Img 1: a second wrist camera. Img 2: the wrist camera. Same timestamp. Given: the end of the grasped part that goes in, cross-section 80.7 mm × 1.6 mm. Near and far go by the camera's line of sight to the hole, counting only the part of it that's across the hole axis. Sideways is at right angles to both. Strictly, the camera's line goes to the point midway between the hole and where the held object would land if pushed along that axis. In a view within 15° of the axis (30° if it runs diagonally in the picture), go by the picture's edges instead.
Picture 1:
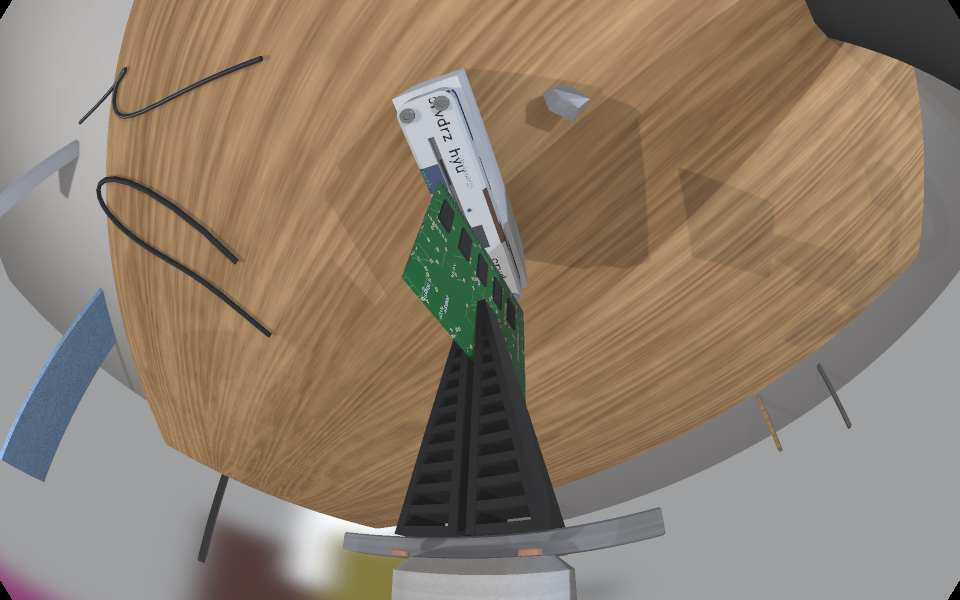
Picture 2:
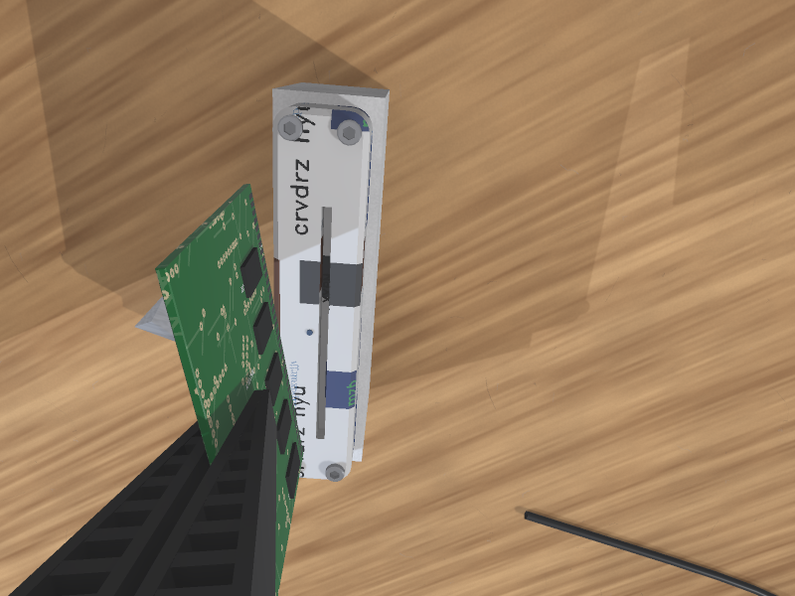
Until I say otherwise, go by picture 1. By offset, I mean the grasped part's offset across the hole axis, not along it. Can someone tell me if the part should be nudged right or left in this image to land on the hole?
It should be nudged left.
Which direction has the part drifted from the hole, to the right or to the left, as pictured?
It has drifted to the right.
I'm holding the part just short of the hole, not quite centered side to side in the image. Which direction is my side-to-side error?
Rightward.
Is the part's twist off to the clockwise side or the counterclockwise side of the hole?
counterclockwise
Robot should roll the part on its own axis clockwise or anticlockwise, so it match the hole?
clockwise
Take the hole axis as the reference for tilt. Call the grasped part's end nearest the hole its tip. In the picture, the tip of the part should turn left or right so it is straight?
left
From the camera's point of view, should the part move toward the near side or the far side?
Toward the near side.
